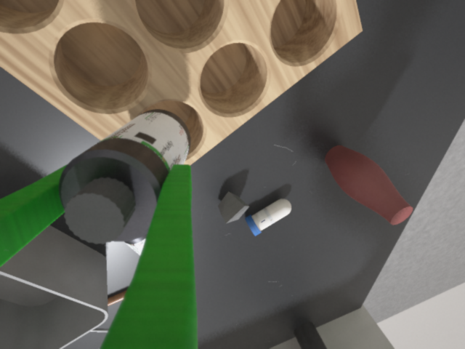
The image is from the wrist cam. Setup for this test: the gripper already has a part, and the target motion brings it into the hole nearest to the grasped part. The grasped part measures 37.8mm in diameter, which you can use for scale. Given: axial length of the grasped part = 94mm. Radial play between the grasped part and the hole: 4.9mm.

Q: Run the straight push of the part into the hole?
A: No. Tilt the part's rear end 16° to the right and 21° further from the camera, pivoting on its leading end. Move the part 6.7 mm to the right and 7.4 mm further from the camera. Then slide it straight in.
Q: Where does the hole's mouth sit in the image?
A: (170, 134)
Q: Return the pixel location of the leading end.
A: (161, 138)
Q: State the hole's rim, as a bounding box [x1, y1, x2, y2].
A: [134, 101, 204, 162]
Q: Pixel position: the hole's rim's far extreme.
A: (179, 160)
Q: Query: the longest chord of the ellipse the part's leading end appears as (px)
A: 55
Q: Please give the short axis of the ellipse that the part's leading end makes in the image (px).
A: 50
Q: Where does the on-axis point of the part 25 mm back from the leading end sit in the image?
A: (150, 151)
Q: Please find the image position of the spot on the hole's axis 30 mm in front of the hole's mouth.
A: (179, 159)
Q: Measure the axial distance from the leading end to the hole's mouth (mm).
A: 13.5
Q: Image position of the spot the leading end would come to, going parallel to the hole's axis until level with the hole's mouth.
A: (157, 128)
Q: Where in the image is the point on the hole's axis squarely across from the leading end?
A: (174, 144)
